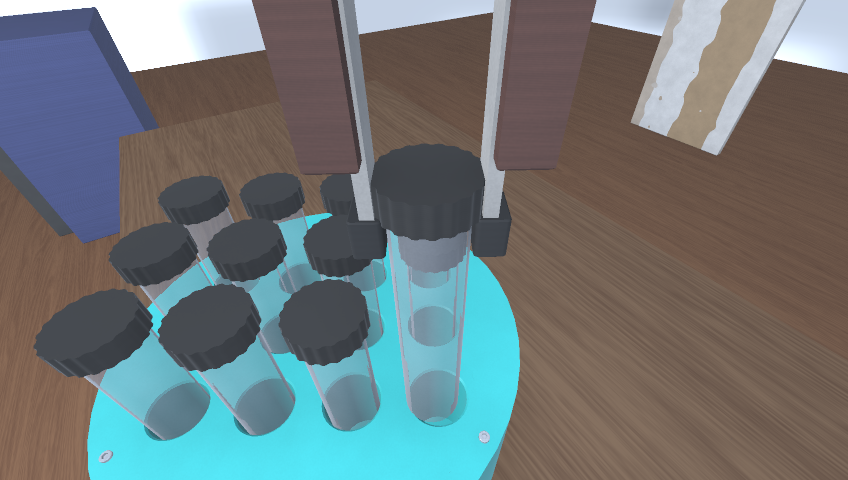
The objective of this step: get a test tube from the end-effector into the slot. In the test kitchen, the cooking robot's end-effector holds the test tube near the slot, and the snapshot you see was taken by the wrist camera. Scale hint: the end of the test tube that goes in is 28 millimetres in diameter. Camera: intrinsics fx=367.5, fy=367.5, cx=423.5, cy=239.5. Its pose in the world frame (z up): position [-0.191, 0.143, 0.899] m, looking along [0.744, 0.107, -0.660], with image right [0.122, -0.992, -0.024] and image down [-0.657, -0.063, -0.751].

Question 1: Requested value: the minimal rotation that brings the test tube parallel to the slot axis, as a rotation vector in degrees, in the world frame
[0, 0, 0]
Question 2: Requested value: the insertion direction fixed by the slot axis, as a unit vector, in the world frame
[0.00, 0.00, -1.00]
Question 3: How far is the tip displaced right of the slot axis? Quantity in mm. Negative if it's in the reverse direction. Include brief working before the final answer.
Tip at (432, 396), slot at (438, 395)
Gap along the axis ≈ 0.2 mm
Pushed straight in, it lands at (432, 396)
Its miss has a component of 6.4 px left
Scale that way ≈ 1.84 px/mm
Offset = 6.4 / 1.84 = 3.5 mm
So: -3.5
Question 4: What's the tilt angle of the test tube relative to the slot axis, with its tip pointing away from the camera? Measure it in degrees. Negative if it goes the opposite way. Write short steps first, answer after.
If it were straight, the test tube would be seen about 26° from end-on
It's seen about 26° from end-on
Its top leans 26 - 26 = 0°
So: 0
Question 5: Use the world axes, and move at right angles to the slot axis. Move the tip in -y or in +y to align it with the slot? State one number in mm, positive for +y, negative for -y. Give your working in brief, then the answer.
Move right ≈ 3.5 mm, along [0.11, -0.99, 0.00]
Move away from the camera ≈ 0.6 mm, along [0.99, 0.11, 0.00]
y: 3.5 × -0.99 + 0.6 × 0.11 = -3.4 mm
So: -3.4
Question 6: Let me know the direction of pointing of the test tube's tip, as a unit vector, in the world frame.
[0.00, 0.00, -1.00]
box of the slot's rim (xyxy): [410, 369, 466, 424]
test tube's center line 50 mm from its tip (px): (431, 344)
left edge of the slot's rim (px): (410, 395)
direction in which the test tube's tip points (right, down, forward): [0.02, 0.75, 0.66]
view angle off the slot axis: 26°
